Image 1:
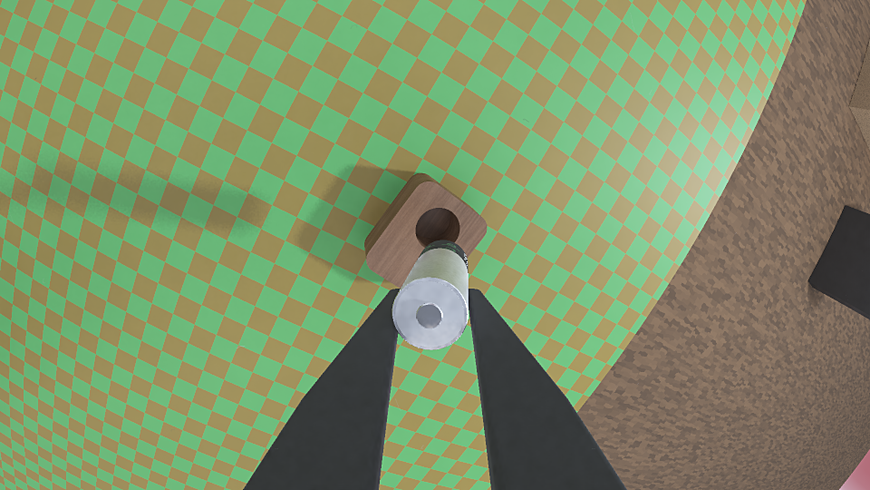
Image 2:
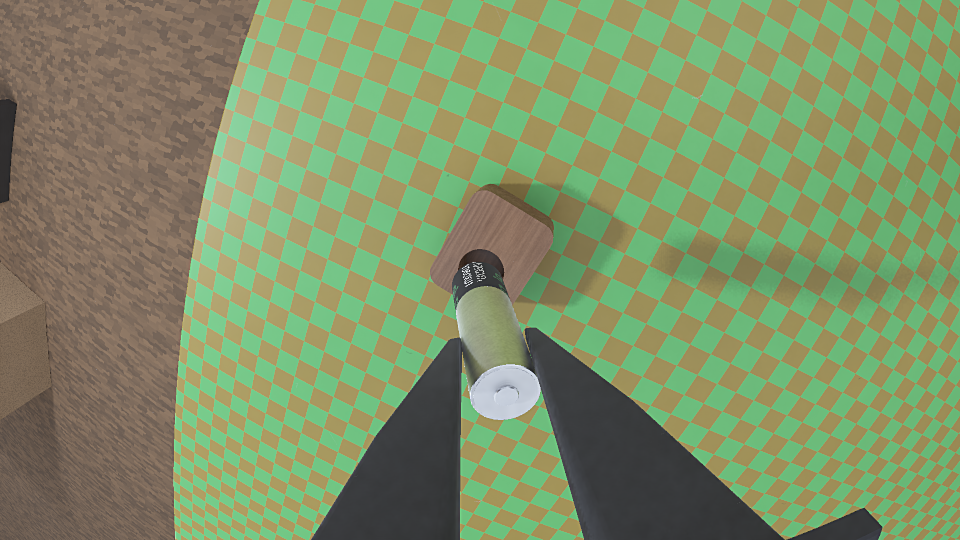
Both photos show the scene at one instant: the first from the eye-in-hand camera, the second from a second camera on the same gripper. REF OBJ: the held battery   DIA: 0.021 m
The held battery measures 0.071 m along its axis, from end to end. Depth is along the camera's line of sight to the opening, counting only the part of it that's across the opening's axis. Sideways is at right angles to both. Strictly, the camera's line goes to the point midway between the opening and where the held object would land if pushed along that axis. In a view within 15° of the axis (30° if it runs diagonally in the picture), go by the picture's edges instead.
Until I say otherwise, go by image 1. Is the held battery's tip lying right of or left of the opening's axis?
left
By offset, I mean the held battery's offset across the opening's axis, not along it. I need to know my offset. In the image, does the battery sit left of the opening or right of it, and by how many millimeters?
Left of it, 6.1 mm
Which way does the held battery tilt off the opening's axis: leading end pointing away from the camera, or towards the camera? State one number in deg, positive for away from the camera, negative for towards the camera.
16.4
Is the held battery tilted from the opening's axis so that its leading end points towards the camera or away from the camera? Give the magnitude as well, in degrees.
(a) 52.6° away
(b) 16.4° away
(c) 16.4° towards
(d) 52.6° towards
b
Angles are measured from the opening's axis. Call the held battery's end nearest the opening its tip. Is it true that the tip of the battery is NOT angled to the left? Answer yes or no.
yes
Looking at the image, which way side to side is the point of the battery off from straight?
Right
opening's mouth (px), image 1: [437, 229]
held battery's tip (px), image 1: [443, 264]
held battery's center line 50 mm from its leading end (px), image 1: [434, 295]
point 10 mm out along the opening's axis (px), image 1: [442, 236]
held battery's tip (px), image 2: [477, 284]
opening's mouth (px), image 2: [481, 271]
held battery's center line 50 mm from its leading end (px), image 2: [495, 355]
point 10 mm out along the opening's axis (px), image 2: [477, 278]
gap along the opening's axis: 34.0 mm
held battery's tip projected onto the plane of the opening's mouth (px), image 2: [488, 261]
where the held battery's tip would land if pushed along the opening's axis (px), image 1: [429, 239]
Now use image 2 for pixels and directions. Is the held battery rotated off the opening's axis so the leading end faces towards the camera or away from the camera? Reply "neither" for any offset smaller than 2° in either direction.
neither
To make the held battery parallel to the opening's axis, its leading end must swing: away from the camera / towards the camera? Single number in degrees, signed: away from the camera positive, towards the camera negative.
0.6
